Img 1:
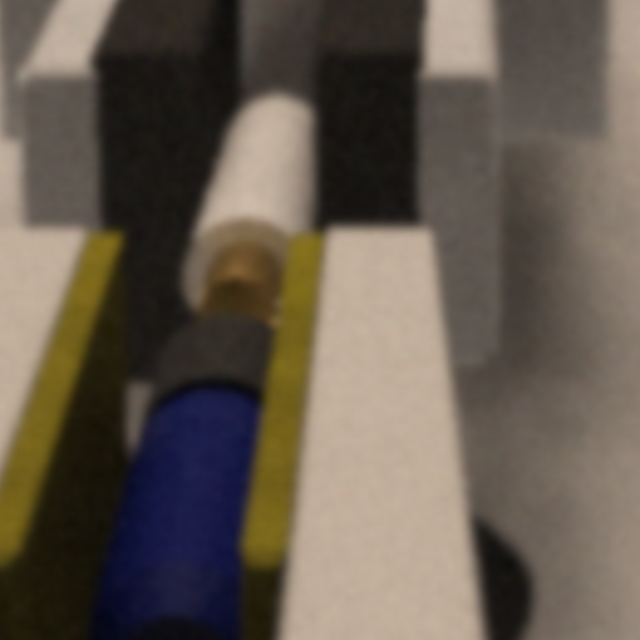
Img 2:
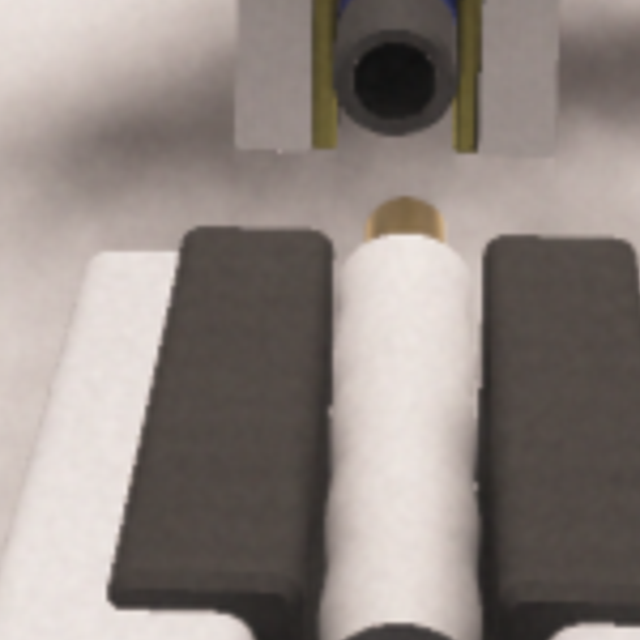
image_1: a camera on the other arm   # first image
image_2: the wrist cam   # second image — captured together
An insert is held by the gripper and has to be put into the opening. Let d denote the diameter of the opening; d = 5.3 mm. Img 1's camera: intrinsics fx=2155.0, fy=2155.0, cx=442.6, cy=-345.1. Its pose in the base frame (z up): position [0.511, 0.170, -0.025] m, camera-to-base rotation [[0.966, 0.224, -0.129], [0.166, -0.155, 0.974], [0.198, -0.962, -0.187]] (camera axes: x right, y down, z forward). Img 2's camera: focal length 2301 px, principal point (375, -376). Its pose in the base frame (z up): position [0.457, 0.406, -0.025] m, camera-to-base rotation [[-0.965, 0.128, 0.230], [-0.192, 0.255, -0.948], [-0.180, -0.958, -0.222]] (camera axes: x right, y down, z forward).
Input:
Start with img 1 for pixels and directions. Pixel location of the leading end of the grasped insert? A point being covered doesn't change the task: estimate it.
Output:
(237, 313)
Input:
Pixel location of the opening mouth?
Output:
(229, 379)
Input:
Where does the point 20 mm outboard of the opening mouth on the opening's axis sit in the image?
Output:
(260, 215)
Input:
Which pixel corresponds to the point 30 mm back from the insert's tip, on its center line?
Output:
(273, 160)
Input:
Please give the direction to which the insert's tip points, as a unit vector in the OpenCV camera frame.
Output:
[0.01, 0.07, -1.00]
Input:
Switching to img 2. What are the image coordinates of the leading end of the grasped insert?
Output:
(405, 229)
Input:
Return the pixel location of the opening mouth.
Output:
(394, 81)
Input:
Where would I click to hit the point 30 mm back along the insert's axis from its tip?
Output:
(400, 613)
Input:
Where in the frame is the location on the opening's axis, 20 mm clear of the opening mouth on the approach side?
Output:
(388, 237)
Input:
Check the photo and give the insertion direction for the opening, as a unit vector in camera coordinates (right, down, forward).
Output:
[0.03, -0.24, 0.97]
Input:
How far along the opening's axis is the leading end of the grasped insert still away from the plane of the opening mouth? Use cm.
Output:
1.34 cm
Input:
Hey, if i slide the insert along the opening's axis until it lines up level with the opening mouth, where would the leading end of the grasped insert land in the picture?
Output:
(408, 126)
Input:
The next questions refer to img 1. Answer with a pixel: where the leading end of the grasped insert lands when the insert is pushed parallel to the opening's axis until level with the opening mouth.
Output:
(213, 433)
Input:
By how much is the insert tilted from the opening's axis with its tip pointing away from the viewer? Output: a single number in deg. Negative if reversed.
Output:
-6
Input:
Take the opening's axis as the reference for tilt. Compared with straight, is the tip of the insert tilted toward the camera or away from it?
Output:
The tip is tilted 6° toward the camera.
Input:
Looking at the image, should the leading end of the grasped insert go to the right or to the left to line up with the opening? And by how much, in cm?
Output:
right, 0.03 cm
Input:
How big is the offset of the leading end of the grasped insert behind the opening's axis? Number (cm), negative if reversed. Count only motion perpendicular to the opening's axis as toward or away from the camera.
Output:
0.32
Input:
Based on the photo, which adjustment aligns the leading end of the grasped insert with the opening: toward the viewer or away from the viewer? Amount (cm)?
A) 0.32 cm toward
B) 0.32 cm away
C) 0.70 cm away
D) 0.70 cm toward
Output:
A
